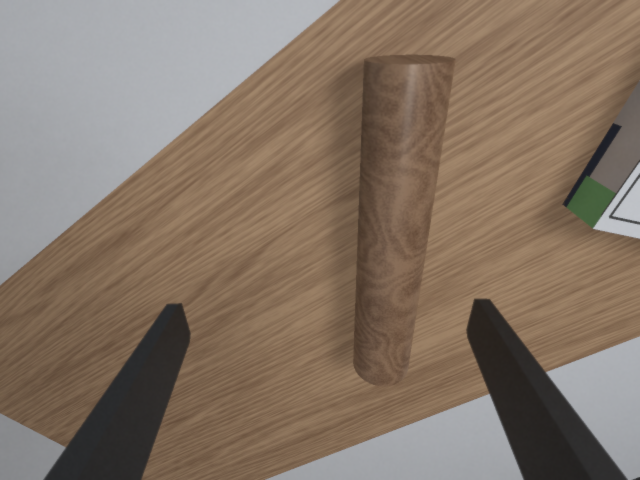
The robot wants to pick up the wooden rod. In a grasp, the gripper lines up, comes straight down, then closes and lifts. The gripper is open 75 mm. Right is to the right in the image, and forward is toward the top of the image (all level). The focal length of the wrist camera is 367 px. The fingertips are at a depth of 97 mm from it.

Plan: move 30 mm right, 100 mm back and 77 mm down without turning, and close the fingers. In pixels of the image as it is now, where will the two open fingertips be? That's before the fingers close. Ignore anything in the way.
[311, 353] and [439, 351]

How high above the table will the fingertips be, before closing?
16 mm

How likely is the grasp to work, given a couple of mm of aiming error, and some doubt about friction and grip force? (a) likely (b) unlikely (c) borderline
a

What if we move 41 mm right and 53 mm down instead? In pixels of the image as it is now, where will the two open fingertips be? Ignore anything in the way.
[333, 222] and [528, 219]

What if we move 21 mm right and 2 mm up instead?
[264, 324] and [554, 320]

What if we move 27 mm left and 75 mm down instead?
[178, 198] and [349, 195]

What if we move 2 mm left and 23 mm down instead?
[203, 267] and [439, 263]
